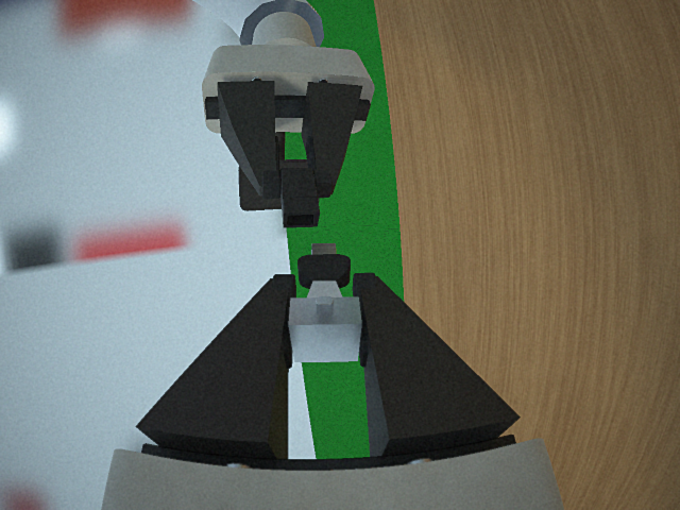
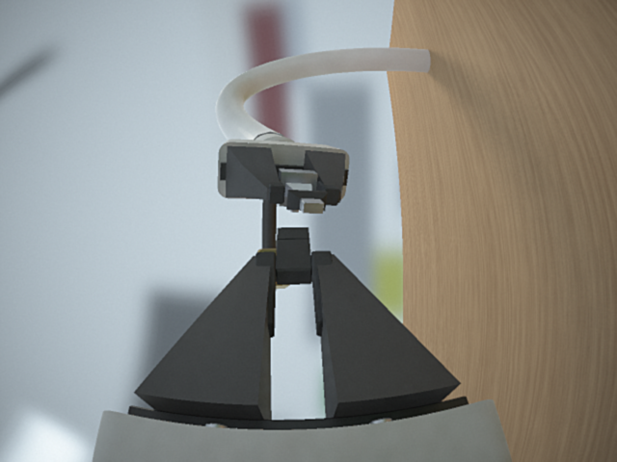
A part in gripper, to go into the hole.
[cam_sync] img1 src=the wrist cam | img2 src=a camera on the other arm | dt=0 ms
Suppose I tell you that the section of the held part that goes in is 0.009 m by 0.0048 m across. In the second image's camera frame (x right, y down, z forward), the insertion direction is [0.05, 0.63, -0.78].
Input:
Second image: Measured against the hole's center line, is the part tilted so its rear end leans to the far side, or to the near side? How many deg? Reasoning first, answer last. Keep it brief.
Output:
Tip at (313, 208)
30 mm back along its center line: (299, 192)
If it were straight, that would be at (309, 174)
The difference has a component of 14.9 px to the far side
At about 1.71 px/mm, that's 14.9 / 1.71 = 8.7 mm
Its rear end leans asin(8.7 / 30) = 17° that way, so its tip points to the near side
So: Far side, 17°
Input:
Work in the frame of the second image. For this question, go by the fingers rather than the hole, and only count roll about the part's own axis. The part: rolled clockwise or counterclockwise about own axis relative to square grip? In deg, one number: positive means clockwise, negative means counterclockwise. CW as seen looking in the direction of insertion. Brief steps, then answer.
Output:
Across its tip, its midline runs from (303, 208) to (323, 208)
Square in the fingers, that would run from (303, 208) to (323, 208)
So it's rolled about 0°
So: 0
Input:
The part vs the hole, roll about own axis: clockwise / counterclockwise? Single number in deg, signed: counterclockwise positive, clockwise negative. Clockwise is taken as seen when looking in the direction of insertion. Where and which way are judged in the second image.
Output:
7
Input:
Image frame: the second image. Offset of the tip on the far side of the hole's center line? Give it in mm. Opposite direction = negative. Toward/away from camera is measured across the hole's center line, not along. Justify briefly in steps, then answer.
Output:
Tip at (313, 208), hole at (293, 235)
Gap along the axis ≈ 6.5 mm
Pushed straight in, it lands at (314, 217)
Its miss has a component of 16.5 px to the near side
Scale that way ≈ 1.93 px/mm
Offset = 16.5 / 1.93 = 8.5 mm
So: -8.5
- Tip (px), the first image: (323, 247)
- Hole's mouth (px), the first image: (301, 220)
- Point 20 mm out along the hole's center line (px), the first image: (307, 267)
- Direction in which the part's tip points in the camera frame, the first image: [-0.05, -0.64, 0.77]
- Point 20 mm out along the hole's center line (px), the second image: (292, 208)
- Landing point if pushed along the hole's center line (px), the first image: (321, 234)
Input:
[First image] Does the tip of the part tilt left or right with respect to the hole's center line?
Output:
Right
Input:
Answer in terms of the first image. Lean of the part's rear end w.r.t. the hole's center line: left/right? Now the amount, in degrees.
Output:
Left, 6°
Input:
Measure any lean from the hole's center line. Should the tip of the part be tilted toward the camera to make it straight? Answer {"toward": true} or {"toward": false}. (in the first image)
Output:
{"toward": true}
